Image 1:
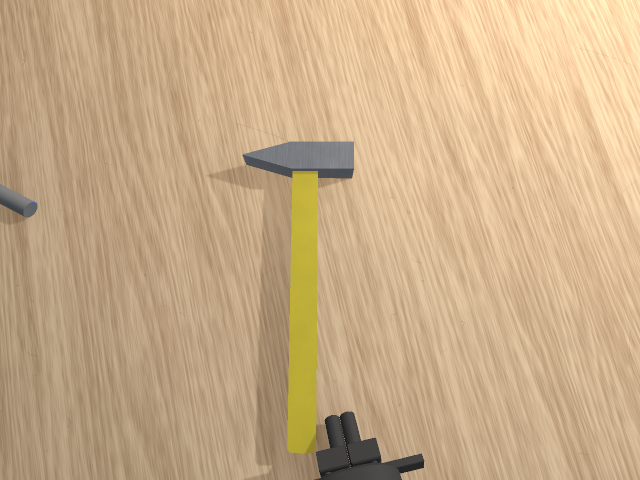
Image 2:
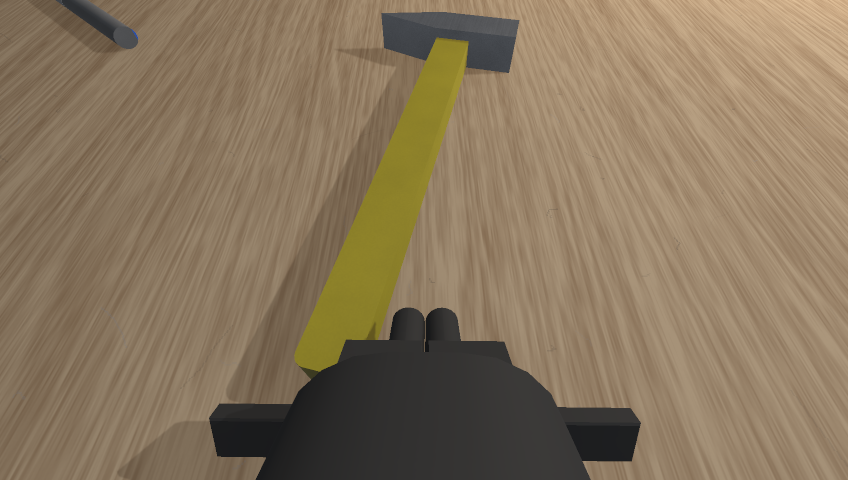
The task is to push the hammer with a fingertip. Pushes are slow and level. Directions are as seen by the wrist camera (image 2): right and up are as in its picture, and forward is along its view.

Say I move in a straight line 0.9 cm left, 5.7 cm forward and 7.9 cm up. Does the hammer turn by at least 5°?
Yes

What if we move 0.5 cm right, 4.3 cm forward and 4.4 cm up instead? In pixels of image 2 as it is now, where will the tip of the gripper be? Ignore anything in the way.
(435, 223)

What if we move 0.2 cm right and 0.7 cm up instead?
(429, 315)

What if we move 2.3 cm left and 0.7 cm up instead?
(365, 316)

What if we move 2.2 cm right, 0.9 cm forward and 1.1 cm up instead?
(478, 301)

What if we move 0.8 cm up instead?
(425, 313)

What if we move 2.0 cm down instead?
(425, 385)

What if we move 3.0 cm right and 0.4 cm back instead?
(505, 336)
